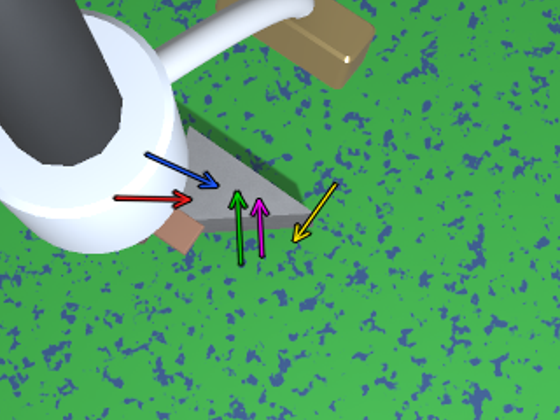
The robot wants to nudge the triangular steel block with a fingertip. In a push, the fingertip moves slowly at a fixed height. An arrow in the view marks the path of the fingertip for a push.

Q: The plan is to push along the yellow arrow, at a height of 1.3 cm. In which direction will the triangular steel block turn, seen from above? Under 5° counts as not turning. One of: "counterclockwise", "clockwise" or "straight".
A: clockwise

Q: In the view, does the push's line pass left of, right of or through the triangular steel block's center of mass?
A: Right of it

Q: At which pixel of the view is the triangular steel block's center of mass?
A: (222, 194)
